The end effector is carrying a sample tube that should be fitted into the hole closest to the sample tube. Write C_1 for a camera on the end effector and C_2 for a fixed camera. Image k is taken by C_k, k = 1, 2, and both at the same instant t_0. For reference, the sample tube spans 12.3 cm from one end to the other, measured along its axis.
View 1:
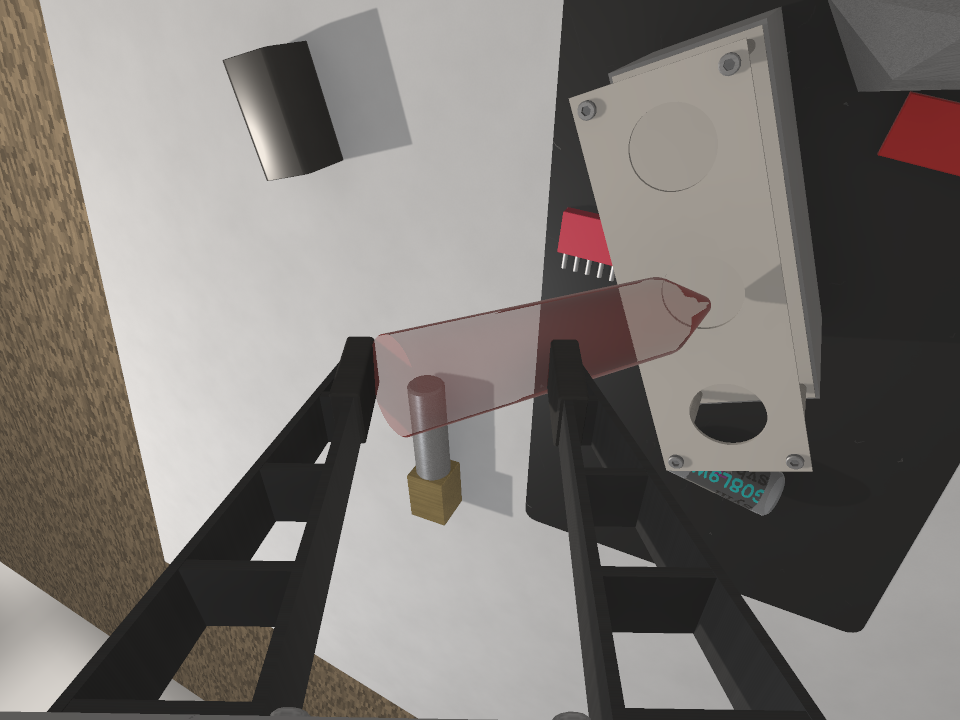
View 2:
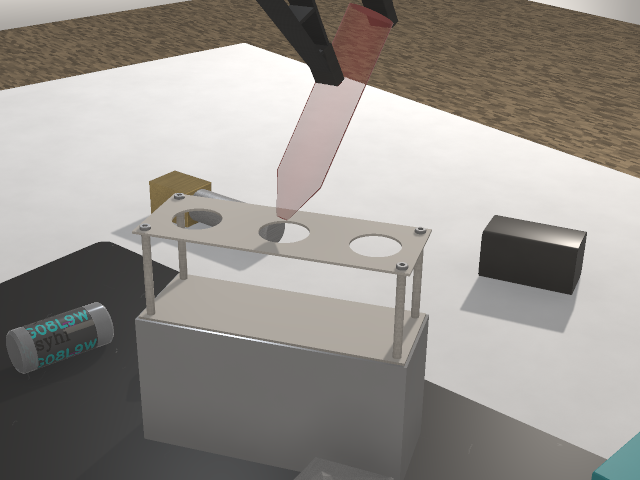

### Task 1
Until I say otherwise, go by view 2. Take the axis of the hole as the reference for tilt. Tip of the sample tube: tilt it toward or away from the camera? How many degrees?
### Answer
Away, 20°
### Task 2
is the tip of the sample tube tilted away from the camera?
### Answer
no
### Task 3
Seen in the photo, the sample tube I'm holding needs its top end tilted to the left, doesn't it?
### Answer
Yes
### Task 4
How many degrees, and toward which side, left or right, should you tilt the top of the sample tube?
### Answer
24 degrees, left
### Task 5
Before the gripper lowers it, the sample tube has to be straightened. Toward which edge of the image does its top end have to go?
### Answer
Left
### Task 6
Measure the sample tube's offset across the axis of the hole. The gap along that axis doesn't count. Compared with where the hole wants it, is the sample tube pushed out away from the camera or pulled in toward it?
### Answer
Pulled in
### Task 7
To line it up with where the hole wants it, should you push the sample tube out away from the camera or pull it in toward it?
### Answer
Push out
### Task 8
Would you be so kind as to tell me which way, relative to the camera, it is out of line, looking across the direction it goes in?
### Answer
Toward the camera
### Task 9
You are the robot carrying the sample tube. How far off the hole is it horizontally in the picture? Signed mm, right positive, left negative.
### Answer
-1.2 mm
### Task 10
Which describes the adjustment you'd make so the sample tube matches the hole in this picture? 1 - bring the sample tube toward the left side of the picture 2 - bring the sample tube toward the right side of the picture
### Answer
2
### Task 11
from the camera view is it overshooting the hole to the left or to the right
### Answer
to the left
